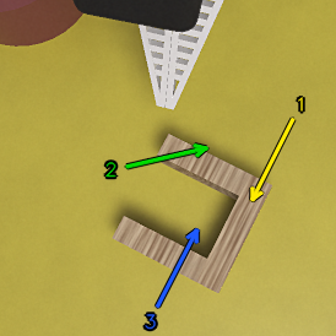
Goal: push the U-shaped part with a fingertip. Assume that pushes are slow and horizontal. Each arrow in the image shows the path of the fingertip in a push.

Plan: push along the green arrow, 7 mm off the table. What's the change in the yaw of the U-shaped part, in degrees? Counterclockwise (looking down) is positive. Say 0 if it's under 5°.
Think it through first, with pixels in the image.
The push goes from (127, 166) to (205, 148).
In the image, it goes mostly right.
The center of mass is at (203, 218).
The push's line passes above the center of mass.
Pushing right, above the center of mass, turns it clockwise.
Answer: -28
